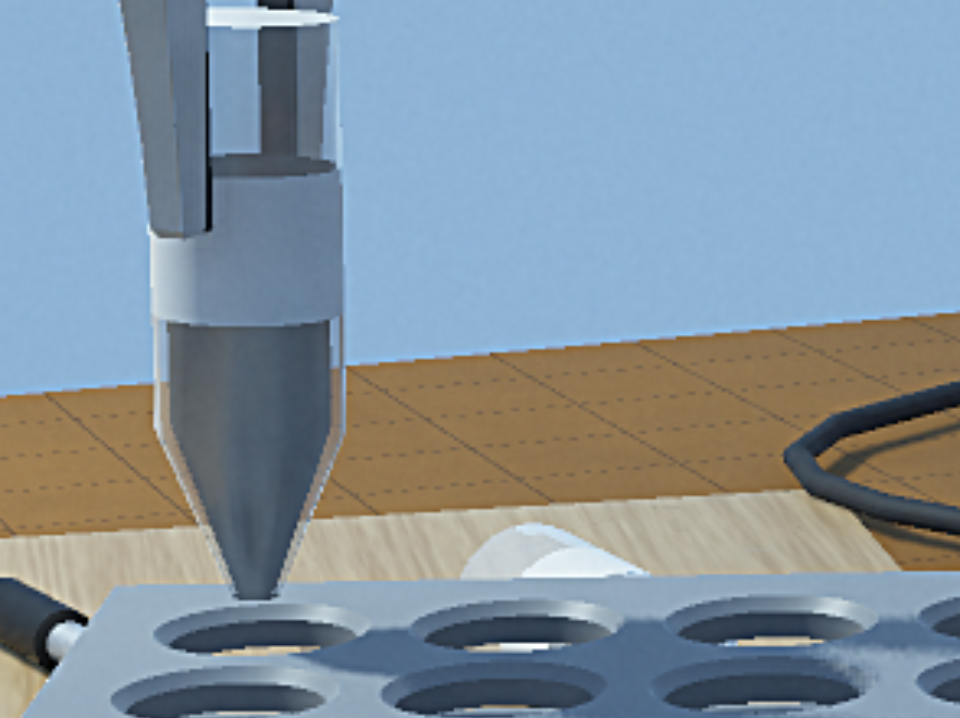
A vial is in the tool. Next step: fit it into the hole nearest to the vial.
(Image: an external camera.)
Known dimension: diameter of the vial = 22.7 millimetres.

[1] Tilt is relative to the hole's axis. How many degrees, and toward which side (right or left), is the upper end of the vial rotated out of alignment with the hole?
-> 2° to the right
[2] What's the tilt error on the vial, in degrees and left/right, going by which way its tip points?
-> 2° left
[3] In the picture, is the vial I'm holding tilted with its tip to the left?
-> Yes
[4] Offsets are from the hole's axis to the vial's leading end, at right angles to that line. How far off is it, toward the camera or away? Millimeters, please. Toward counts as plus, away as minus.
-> +5.1 mm
